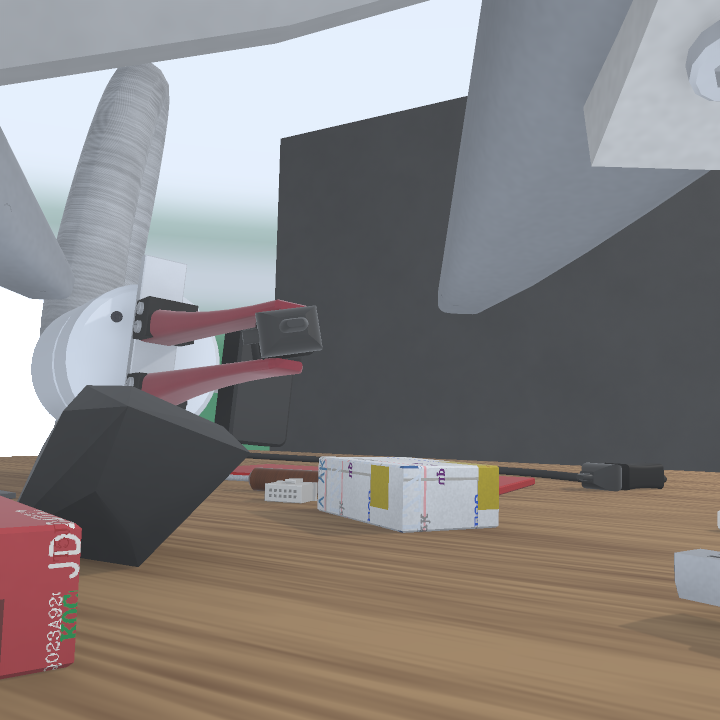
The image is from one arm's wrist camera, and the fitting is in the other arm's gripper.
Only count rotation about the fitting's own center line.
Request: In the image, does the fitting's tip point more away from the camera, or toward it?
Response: Toward

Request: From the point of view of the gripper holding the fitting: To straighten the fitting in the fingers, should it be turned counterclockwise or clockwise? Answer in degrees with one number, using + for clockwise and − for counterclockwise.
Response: -14.5

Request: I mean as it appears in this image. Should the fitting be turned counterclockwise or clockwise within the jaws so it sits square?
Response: Clockwise

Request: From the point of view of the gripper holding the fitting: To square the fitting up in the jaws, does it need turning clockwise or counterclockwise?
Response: Counterclockwise

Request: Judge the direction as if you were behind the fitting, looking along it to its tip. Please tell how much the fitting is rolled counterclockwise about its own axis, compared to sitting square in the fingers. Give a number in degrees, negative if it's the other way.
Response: -14.5
